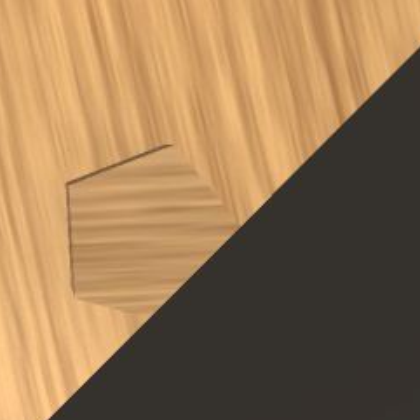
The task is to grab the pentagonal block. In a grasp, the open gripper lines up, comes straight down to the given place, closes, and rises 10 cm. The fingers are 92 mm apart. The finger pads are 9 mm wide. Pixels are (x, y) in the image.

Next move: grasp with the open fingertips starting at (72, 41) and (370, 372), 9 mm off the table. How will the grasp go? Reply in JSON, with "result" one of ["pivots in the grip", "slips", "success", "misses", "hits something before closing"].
{"result": "success"}
